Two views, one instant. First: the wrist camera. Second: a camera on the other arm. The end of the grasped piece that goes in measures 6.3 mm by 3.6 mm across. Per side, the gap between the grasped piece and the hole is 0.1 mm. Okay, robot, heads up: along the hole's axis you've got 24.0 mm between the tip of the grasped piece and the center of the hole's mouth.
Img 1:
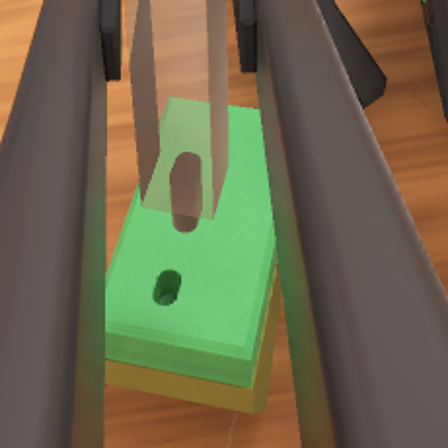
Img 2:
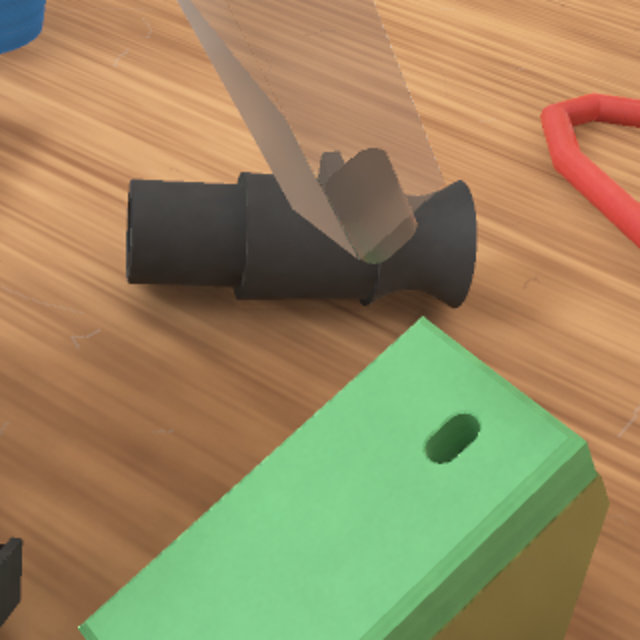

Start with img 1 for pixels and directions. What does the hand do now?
Shift the grasped piece 4 mm left and 6 mm farther from the camera. Then slide it straight in.
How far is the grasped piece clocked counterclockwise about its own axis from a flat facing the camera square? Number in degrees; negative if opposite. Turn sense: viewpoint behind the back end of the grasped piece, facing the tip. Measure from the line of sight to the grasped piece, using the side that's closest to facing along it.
-16
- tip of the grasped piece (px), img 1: (187, 215)
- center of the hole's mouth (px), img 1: (167, 286)
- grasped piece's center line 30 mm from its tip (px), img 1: (179, 53)
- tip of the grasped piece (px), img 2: (388, 239)
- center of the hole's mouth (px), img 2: (452, 437)
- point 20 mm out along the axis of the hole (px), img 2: (400, 327)
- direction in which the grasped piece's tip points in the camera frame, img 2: [0.32, 0.57, 0.76]
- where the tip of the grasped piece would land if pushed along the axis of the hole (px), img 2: (450, 379)
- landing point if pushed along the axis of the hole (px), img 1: (193, 319)
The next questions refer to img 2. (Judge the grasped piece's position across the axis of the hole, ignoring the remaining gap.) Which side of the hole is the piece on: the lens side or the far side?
the far side
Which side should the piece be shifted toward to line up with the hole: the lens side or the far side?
the lens side
